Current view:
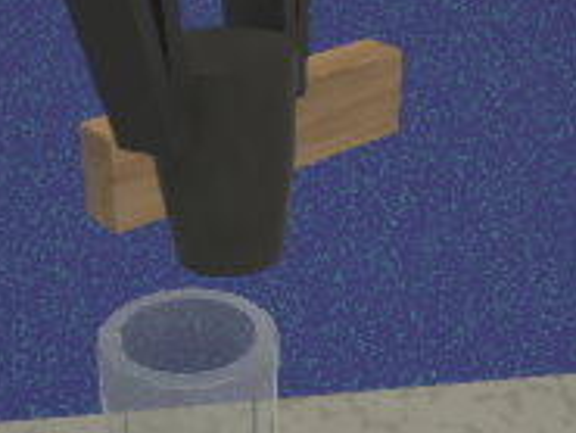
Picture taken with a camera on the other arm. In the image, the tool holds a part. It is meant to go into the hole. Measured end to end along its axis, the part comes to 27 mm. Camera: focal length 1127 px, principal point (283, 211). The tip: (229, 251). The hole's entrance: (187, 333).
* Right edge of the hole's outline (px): (256, 331)
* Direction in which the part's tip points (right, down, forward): [0.03, 0.90, 0.44]
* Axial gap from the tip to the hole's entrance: 13 mm
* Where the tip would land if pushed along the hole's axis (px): (231, 338)
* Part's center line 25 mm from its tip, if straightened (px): (226, 67)

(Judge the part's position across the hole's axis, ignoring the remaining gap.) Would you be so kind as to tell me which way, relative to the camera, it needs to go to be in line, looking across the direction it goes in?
Away from the camera

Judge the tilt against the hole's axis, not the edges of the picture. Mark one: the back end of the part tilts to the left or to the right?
left

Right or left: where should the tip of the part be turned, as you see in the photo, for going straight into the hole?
left

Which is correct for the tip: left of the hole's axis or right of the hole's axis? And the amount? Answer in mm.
Right, 6 mm

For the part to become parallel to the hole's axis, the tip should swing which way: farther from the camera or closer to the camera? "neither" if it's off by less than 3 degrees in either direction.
neither
